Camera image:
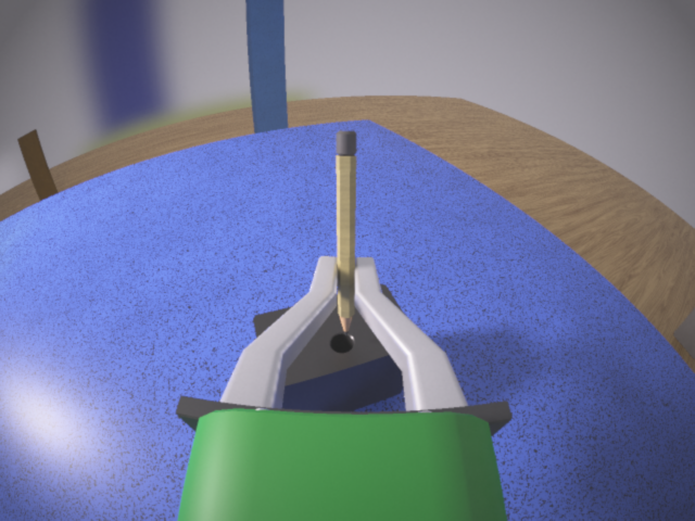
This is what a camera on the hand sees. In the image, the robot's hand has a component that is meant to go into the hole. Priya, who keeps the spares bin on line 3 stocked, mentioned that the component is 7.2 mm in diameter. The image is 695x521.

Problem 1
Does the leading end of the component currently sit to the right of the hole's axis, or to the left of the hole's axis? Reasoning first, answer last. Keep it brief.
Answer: Lower end at [346, 335], hole at [342, 342]
Gap along the axis ≈ 5.7 mm
Pushed straight in, it lands at [346, 342]
Its miss has a component of 3.9 px to the right
Scale that way ≈ 2.1 px/mm
Offset = 3.9 / 2.1 = 1.9 mm
Answer: right
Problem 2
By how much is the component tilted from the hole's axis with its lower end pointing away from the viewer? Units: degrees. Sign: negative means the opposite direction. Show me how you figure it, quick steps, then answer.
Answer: Lower end at [346, 335]
50 mm back along its center line: [346, 233]
If it were straight, that would be at [348, 250]
The difference has a component of 19.8 px away from the viewer
At about 1.66 px/mm, that's 19.8 / 1.66 = 11.9 mm
Its upper end leans asin(11.9 / 50) = 14° that way, so its lower end points toward the viewer
Answer: -14
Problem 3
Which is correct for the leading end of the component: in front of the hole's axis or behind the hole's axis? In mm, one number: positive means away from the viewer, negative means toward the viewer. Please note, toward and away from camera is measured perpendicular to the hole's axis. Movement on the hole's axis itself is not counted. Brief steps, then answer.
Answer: Lower end at [346, 335], hole at [342, 342]
Gap along the axis ≈ 5.7 mm
Pushed straight in, it lands at [346, 342]
Its miss has a component of 0.6 px away from the viewer
Scale that way ≈ 1.72 px/mm
Offset = 0.6 / 1.72 = 0.3 mm
Answer: 0.3
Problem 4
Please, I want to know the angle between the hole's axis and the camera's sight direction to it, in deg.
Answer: 34
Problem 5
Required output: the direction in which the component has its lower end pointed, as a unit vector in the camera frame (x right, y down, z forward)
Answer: [-0.01, 0.89, 0.46]
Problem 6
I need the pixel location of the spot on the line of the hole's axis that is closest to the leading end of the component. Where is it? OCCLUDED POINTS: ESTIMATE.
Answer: [342, 335]
